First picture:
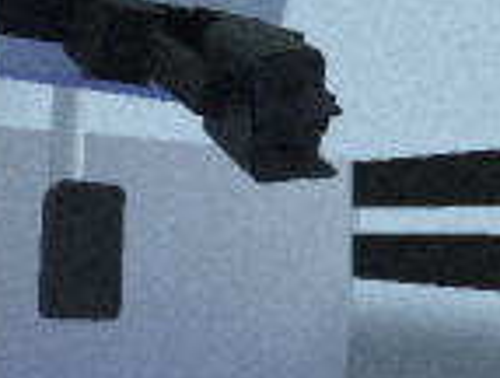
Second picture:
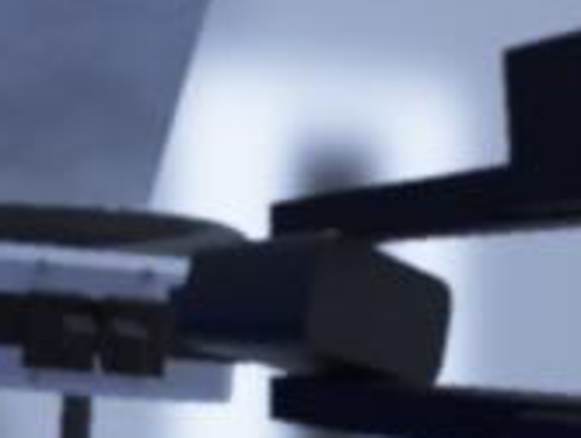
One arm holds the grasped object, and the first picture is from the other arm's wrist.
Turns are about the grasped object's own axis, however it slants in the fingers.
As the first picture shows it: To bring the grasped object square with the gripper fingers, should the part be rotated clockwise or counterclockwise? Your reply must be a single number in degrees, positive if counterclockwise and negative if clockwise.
-14
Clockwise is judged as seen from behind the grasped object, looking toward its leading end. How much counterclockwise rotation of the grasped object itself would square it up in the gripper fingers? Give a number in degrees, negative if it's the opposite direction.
14
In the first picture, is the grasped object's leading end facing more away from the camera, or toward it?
Toward
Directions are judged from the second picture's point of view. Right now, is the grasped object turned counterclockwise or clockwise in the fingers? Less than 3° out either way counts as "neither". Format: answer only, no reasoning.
Clockwise
